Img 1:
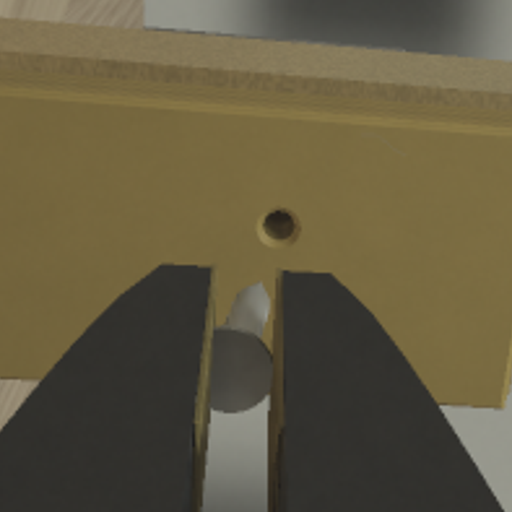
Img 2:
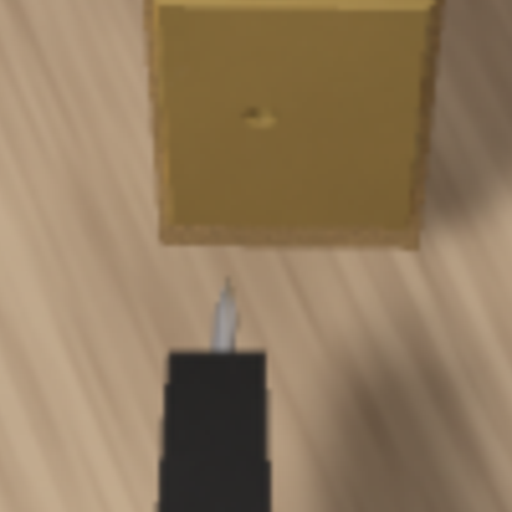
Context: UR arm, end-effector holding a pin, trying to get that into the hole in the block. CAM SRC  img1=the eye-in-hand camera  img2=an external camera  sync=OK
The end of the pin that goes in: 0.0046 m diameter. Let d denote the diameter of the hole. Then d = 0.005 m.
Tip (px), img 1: (259, 284)
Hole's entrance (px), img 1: (278, 228)
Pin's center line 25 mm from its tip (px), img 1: (229, 365)
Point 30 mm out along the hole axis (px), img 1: (272, 309)
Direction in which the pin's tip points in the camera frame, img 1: [0.04, -0.38, 0.92]
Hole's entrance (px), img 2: (259, 117)
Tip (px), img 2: (228, 280)
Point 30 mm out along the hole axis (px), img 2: (256, 258)
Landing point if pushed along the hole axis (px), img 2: (232, 121)
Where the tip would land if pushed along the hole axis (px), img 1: (269, 196)

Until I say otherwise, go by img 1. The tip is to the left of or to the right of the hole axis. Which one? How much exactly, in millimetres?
Left, 2 mm

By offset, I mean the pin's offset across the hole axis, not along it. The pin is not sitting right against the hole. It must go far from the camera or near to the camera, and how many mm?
Far from the camera, by 5 mm.

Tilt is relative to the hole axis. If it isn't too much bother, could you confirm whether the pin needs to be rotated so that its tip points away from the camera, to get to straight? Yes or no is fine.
No

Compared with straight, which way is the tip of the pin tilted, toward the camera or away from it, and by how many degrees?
Away from the camera, 3°

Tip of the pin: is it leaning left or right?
Right.

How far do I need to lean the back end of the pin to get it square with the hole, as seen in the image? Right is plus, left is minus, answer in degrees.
5°
